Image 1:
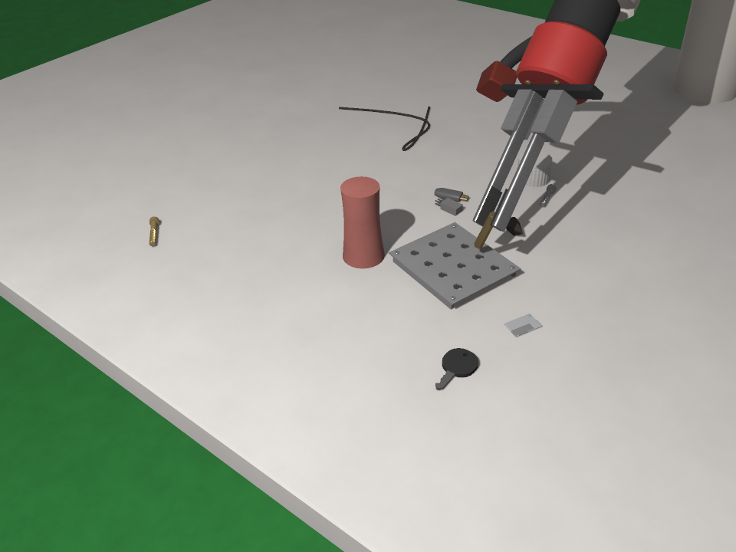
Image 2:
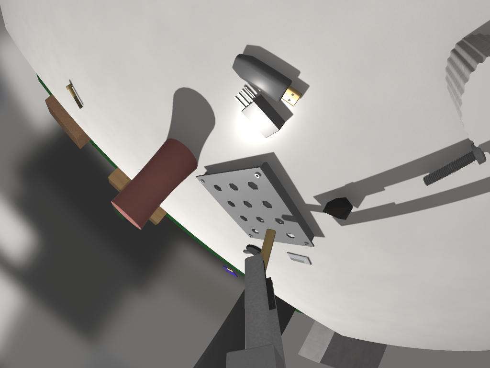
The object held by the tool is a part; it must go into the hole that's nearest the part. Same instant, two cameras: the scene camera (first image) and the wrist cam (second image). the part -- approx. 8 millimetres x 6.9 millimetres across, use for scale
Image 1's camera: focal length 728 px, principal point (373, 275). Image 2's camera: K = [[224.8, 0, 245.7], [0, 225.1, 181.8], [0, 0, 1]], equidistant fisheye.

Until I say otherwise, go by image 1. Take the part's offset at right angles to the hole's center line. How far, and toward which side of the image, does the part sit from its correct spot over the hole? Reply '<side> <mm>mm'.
left 2mm
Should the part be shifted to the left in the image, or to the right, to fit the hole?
It should be shifted to the right.
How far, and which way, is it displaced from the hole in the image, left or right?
2 mm left
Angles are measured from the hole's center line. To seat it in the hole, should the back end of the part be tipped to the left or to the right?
left
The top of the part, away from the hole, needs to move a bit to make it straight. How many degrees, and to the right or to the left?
15° to the left
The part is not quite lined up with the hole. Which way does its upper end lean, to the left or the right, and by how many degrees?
To the right, 15°
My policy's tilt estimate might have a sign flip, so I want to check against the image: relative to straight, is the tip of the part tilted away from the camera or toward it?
The tip is tilted away from the camera.
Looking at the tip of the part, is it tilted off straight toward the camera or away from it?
Away
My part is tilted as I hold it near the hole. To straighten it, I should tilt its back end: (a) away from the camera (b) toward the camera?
a
